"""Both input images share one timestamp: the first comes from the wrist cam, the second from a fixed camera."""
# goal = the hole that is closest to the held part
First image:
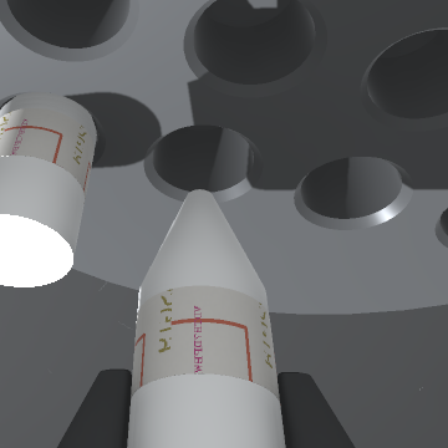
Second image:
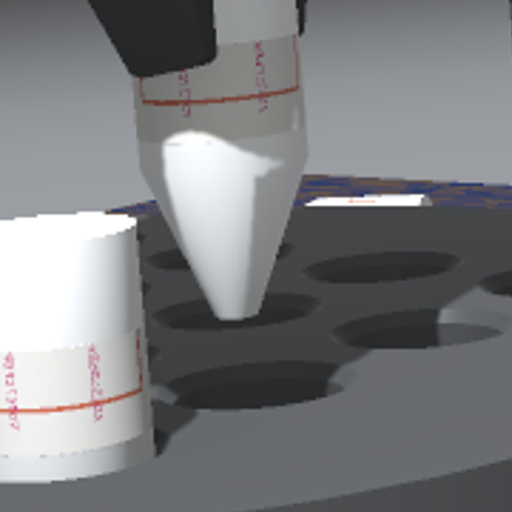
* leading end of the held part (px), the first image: (200, 198)
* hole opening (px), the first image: (203, 167)
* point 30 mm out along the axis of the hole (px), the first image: (206, 291)
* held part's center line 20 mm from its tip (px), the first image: (202, 286)
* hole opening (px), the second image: (257, 384)
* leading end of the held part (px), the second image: (237, 314)
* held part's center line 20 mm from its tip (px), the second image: (225, 174)
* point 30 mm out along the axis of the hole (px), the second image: (240, 174)
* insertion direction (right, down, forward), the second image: [0.08, 1.00, 0.01]
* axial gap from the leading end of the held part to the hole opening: 1.0 cm
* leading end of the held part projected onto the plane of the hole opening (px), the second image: (242, 385)
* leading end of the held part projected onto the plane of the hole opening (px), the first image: (199, 161)
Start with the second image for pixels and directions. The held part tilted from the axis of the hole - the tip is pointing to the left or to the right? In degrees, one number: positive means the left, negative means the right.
0
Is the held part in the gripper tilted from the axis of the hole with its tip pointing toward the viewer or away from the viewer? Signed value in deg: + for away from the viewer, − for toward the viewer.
0
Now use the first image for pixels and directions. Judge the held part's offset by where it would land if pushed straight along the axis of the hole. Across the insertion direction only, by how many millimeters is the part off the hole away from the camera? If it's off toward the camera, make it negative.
-2 mm
